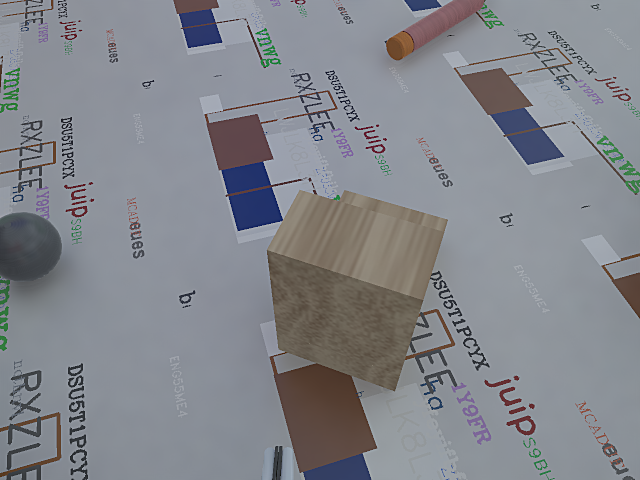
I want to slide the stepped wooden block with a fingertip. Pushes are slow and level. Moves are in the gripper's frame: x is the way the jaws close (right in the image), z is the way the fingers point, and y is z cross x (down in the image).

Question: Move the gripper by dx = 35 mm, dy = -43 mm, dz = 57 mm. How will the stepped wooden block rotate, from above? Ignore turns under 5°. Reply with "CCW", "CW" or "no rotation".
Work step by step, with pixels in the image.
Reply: The push goes from (279, 468) to (374, 271).
In the image, it goes mostly up.
The center of mass is at (359, 284). Projected to the push's height, it's at (362, 262).
The push's line passes right of the center of mass.
Pushing up, right of the center of mass, turns it counterclockwise.
Answer: CCW
